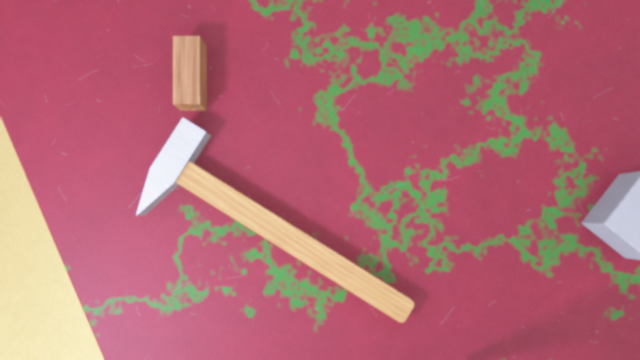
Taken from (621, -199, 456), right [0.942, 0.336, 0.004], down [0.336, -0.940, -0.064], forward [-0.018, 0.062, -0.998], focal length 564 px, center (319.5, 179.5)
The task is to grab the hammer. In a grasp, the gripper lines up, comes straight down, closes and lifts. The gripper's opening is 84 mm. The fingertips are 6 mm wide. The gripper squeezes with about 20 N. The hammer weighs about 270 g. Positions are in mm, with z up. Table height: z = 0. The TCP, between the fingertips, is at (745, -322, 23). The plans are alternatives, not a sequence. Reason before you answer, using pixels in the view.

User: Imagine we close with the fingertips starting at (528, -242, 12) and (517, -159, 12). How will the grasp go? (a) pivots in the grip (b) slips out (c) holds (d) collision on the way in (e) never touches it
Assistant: Open fingertips: (186, 227) and (211, 124)
Their height above the table: 12 mm
Way in: clear.
The fingers overlap it by 9 mm from their tips.
Width at the pads: 50 mm
Once gripped, the pads press on it about 20° from head-on.
Weight: about 270 g
Center of mass: (191, 173), 12 mm horizontally from the middle of where it's gripped
The pads can hold that.
Answer: c

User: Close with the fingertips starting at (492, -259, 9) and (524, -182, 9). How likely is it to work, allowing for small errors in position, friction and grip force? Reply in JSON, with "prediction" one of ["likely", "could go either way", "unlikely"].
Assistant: Open fingertips: (137, 232) and (209, 153)
Their height above the table: 9 mm
Way in: clear.
The fingers overlap it by 6 mm from their tips.
Width at the pads: 19 mm
Once gripped, the pads press on it about 5° from head-on.
Weight: about 270 g
Center of mass: (191, 173), 2 mm horizontally from the middle of where it's gripped
The pads can hold that.
Answer: {"prediction": "likely"}

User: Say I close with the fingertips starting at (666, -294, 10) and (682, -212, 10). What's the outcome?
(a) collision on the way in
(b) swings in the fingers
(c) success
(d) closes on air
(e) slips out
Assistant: Open fingertips: (331, 350) and (385, 257)
Their height above the table: 10 mm
Way in: clear.
The fingers overlap it by 6 mm from their tips.
Width at the pads: 18 mm
Once gripped, the pads press on it about 5° from head-on.
Weight: about 270 g
Center of mass: (191, 173), 165 mm horizontally from the middle of where it's gripped
That's more twist than the pads can resist.
Answer: b

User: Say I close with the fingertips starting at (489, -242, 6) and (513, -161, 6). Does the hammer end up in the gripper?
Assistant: Open fingertips: (143, 210) and (207, 126)
Their height above the table: 6 mm
Way in: a finger hits the hammer at (138, 213).
Answer: No.

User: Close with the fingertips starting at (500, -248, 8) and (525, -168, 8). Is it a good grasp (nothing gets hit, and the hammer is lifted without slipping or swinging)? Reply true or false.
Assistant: Open fingertips: (153, 222) and (217, 138)
Their height above the table: 8 mm
Way in: clear.
The fingers overlap it by 8 mm from their tips.
Width at the pads: 21 mm
Once gripped, the pads press on it head-on.
Weight: about 270 g
Center of mass: (191, 173), 2 mm horizontally from the middle of where it's gripped
The pads can hold that.
Answer: true
